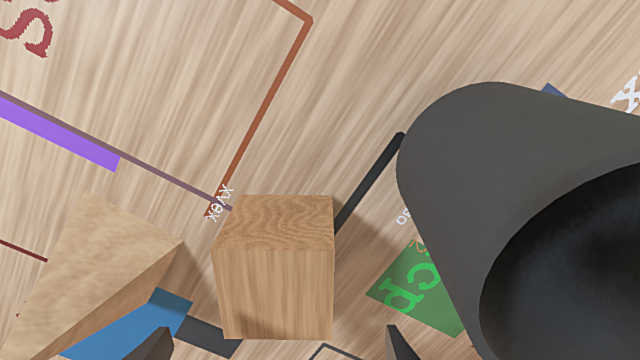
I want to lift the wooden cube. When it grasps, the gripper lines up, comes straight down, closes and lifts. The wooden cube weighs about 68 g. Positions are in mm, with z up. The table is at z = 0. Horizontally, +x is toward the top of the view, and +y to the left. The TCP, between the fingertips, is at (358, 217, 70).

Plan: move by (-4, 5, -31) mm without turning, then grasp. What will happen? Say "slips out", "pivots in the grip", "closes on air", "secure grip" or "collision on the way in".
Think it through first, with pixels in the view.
Open fingertips: (193, 284) and (362, 282)
Their height above the table: 39 mm
Way in: clear.
The fingers overlap it by 9 mm from their tips.
Width at the pads: 48 mm
Once gripped, the pads press on it head-on.
Weight: about 68 g
Center of mass: (282, 261), 0 mm horizontally from the middle of where it's gripped
The pads can hold that.
Answer: secure grip
